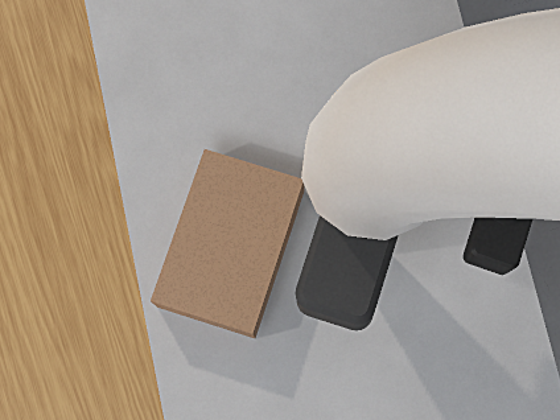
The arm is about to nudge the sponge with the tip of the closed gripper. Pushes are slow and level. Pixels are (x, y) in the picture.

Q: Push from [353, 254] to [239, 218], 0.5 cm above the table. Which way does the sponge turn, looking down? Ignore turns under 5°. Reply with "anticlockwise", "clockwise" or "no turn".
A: anticlockwise

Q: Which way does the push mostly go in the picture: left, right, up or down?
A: left
